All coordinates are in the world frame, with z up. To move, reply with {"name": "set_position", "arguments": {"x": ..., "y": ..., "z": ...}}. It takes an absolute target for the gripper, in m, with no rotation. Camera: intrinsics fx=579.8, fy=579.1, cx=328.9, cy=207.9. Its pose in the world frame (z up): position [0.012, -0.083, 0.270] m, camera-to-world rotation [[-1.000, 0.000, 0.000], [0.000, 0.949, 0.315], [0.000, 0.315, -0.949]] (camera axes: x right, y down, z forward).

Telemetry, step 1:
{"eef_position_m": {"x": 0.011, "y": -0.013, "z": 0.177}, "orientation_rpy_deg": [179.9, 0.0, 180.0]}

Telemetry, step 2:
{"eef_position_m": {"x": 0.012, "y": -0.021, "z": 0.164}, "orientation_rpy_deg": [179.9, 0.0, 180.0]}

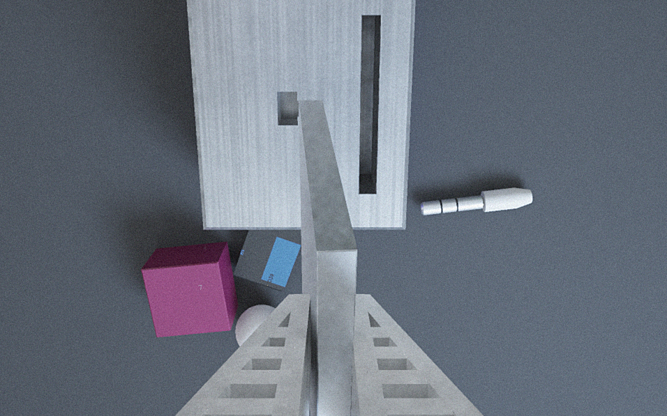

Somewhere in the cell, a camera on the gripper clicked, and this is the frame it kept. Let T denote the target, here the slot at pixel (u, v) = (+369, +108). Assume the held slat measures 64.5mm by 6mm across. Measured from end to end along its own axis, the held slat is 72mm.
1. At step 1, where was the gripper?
{"x": 0.011, "y": -0.013, "z": 0.177}

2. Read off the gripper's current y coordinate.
-0.021

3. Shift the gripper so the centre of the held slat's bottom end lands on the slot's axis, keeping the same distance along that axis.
{"name": "set_position", "arguments": {"x": -0.008, "y": -0.041, "z": 0.164}}

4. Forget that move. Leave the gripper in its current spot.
{"name": "set_position", "arguments": {"x": 0.012, "y": -0.021, "z": 0.164}}
